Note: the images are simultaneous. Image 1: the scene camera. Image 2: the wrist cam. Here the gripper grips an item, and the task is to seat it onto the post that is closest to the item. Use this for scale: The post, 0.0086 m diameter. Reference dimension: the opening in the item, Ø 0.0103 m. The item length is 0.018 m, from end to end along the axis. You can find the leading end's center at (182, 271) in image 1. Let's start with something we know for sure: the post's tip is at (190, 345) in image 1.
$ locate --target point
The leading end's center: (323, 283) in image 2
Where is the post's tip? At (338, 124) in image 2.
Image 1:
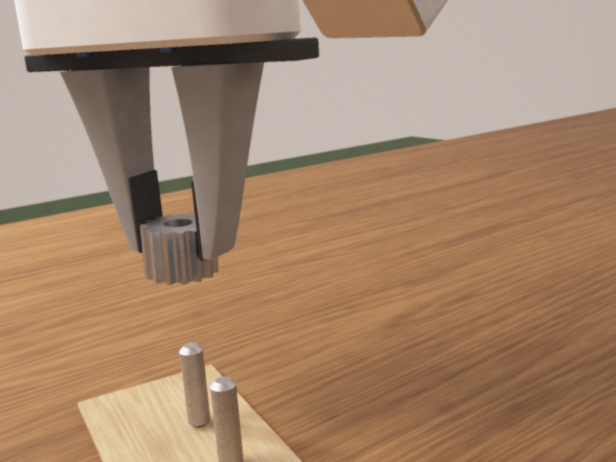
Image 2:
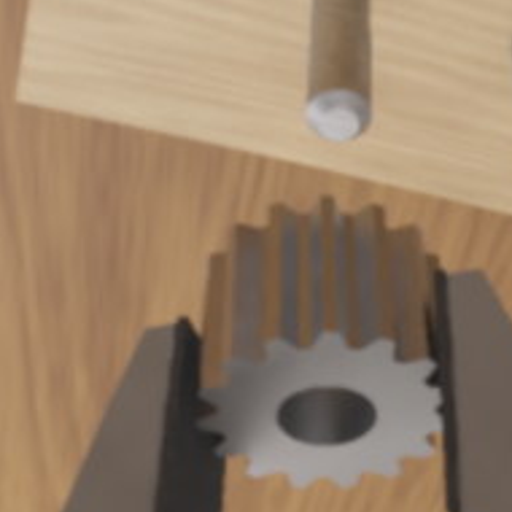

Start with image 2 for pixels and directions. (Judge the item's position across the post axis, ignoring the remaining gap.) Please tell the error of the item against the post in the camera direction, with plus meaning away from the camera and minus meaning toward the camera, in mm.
-1.0 mm
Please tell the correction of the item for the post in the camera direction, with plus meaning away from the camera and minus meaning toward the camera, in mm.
+1.0 mm
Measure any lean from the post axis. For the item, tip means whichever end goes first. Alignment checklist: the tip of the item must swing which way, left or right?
right
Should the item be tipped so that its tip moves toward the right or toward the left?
Its tip should move toward the right.
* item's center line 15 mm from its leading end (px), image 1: (179, 231)
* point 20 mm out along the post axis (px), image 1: (184, 294)
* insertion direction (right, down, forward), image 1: [0.06, 0.96, 0.27]
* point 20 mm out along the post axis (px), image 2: (336, 236)
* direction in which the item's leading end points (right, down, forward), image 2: [-0.02, -0.77, 0.63]
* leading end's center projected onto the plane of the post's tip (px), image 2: (327, 118)
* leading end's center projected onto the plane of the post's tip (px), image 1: (190, 343)
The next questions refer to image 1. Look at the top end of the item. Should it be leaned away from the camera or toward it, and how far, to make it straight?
Away from the camera, 2 degrees
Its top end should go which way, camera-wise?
Away from the camera.
